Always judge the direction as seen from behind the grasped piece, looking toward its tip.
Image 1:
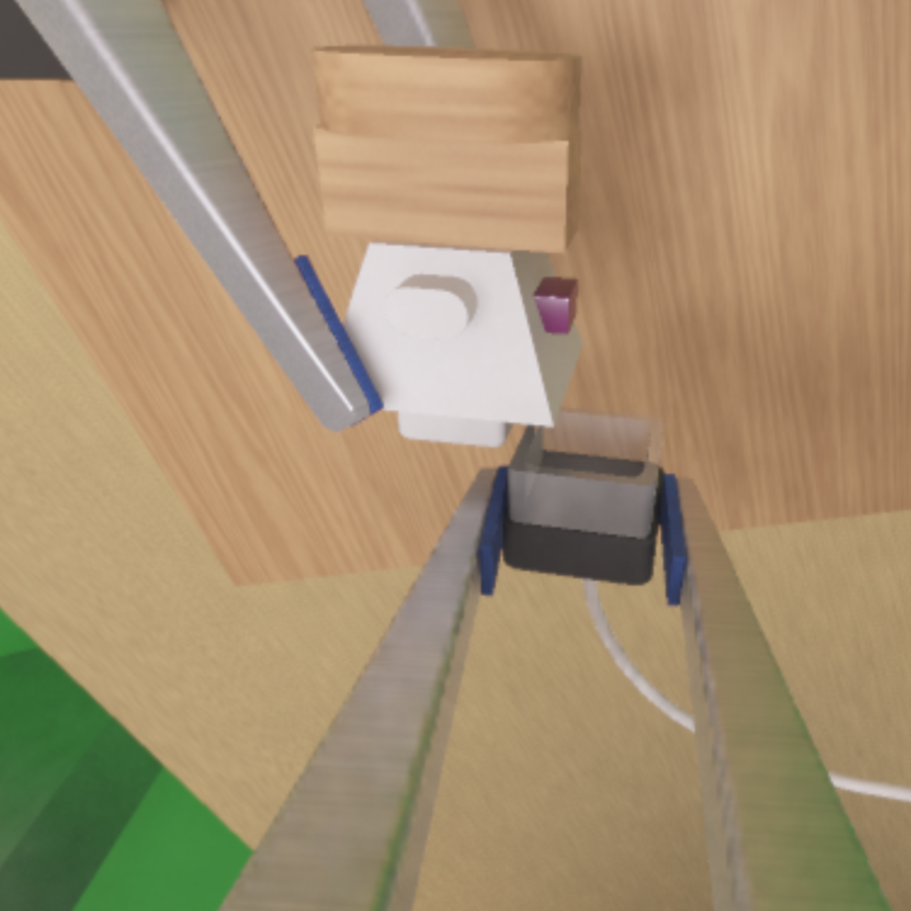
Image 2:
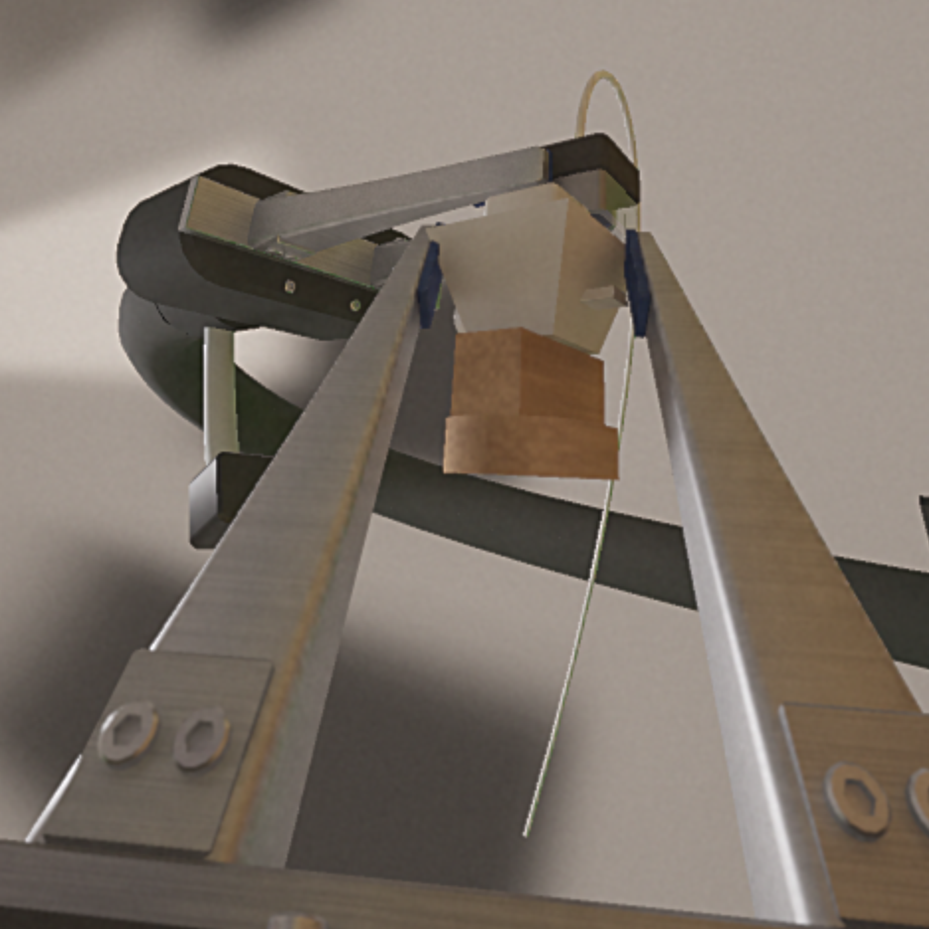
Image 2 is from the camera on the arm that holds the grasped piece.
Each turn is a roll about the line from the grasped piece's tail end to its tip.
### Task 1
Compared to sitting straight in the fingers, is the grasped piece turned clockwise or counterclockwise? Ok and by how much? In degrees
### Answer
counterclockwise, 30 degrees
